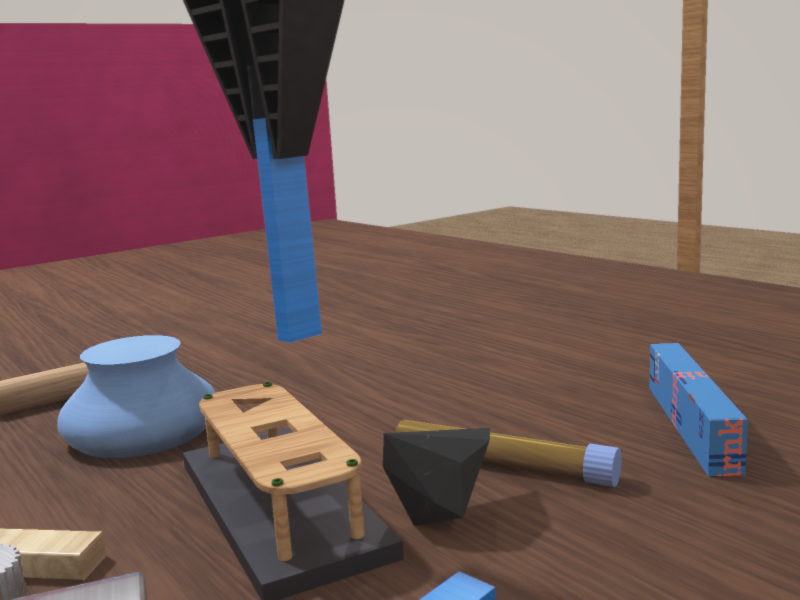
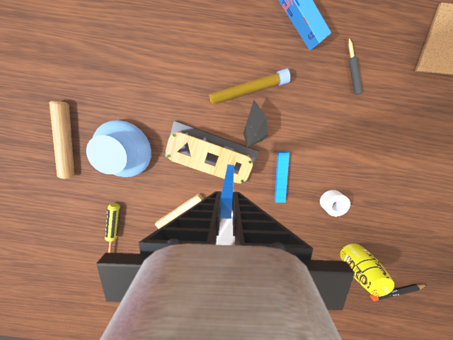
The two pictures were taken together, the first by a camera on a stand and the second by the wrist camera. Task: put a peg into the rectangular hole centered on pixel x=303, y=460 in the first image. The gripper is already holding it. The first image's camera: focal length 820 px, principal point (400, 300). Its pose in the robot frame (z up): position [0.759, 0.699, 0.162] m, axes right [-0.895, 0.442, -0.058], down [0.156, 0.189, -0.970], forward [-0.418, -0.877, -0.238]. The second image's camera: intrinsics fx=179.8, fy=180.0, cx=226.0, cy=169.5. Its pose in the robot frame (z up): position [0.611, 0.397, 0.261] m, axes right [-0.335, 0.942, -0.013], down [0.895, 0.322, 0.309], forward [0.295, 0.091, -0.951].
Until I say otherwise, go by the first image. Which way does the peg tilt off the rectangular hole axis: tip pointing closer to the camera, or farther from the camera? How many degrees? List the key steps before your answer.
If it were straight, the peg would be seen about 74° from end-on
It's seen about 77° from end-on
Its tail end leans 77 - 74 = 3° farther from the camera, so its tip points closer to the camera
Final answer: 3 degrees closer

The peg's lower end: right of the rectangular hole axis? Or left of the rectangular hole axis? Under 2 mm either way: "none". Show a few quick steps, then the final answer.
Tip at (300, 337), rectangular hole at (303, 460)
Gap along the axis ≈ 43.2 mm
Pushed straight in, it lands at (310, 445)
Its miss has a component of 7.6 px right
Scale that way ≈ 2.69 px/mm
Offset = 7.6 / 2.69 = 2.8 mm
Final answer: Right

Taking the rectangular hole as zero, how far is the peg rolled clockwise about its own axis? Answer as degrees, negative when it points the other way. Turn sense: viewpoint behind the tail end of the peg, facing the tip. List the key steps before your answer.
Across its tip, its midline runs from (283, 341) to (315, 332)
Matched to the rectangular hole, that would run from (281, 340) to (319, 333)
So it's rolled about 18° counterclockwise
Final answer: -18

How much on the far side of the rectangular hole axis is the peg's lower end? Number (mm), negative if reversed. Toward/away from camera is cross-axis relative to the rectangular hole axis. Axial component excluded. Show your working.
The first image: tip at (300, 337), rectangular hole at (303, 460)
The second image: tip at (230, 171), rectangular hole at (237, 168)
Let g be the gap along the axis, d the offset away from the first image's camera, and s the offset to the right in the first image
s ≈ 2.8 mm
In the first image it looks 44.9 mm out along the axis: 0.91 g + 0.41 d = 44.9
In the second image it looks 2.1 mm out along the axis: 0.3 g - 0.69 d - 0.66 s = 2.1
Solving: g = 43.4 mm, d = 13.2 mm
Final answer: 13.2

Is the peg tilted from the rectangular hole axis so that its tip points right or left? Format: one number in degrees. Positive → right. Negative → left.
1

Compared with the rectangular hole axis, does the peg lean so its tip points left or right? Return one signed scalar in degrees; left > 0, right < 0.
-1

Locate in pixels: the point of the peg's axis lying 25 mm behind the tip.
(293, 270)

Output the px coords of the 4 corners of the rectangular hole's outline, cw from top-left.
(279, 461), (320, 451), (328, 459), (286, 470)

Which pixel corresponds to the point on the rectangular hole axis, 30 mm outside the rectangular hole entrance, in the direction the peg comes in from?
(296, 383)

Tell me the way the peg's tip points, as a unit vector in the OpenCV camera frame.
[0.08, 0.98, 0.20]

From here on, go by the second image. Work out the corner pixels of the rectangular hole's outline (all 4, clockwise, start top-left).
(236, 161), (242, 163), (237, 174), (231, 172)

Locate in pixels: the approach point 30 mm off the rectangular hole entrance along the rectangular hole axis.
(238, 176)

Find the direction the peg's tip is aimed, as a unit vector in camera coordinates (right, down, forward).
[0.06, -0.29, 0.95]

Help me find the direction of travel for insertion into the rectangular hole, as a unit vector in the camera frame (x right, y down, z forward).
[0.01, -0.31, 0.95]

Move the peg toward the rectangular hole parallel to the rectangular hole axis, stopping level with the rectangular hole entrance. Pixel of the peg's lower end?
(230, 160)

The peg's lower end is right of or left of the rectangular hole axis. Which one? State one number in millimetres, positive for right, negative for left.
-7.8

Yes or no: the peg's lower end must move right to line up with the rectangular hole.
Yes

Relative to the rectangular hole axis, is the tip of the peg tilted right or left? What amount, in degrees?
2 degrees right

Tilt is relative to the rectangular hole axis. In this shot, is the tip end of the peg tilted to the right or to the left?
It's tilted to the right.
